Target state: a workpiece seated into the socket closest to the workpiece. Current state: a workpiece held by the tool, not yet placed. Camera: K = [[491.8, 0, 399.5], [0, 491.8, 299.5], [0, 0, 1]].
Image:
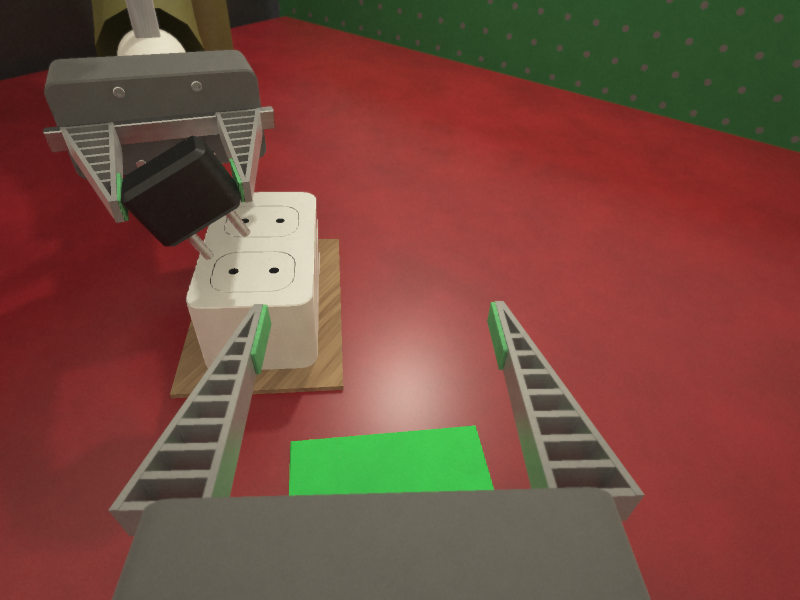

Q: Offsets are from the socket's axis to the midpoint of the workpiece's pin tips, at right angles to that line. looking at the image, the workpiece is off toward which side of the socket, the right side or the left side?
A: the left side

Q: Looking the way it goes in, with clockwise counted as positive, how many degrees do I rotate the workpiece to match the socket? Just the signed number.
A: +17

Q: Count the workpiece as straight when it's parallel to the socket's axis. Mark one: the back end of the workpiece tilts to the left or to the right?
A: left

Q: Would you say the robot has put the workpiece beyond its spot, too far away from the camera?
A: No

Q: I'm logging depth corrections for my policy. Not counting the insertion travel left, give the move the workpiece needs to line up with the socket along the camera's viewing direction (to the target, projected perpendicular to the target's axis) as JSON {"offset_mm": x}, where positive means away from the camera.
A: {"offset_mm": 4.9}

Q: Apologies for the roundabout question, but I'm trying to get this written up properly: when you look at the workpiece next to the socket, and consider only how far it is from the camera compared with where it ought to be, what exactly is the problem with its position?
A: It's too close to the camera
